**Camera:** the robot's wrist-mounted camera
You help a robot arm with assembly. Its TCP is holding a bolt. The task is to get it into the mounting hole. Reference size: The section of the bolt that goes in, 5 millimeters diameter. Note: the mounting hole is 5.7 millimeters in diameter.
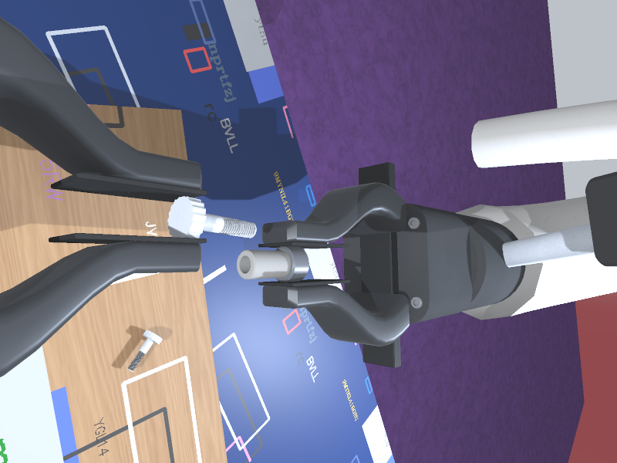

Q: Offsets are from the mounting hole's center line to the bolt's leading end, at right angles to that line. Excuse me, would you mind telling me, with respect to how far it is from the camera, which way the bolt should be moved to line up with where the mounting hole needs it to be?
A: Farther from the camera
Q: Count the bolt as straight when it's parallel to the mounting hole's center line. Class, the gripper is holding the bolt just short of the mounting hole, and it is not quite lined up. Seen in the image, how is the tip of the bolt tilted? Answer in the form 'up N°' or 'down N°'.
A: down 4°
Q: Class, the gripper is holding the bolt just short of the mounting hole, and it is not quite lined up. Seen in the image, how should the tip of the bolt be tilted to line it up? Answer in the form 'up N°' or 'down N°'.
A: up 4°
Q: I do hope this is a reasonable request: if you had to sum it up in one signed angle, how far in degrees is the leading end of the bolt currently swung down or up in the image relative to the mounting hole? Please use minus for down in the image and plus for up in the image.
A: -4°
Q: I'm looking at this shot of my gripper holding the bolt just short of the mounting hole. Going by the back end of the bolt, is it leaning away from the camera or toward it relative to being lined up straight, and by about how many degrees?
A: Toward the camera, 2°
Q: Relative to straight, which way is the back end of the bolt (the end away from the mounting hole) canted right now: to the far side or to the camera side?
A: Camera side
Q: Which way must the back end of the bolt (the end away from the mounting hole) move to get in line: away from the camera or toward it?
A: Away from the camera
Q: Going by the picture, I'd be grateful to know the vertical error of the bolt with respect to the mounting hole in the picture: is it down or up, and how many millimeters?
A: Up, 10.7 mm
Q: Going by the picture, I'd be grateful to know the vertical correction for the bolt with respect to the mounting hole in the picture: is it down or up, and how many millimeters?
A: Down, 10.7 mm
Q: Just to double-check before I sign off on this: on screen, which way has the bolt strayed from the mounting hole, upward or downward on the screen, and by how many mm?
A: Upward, 10.7 mm
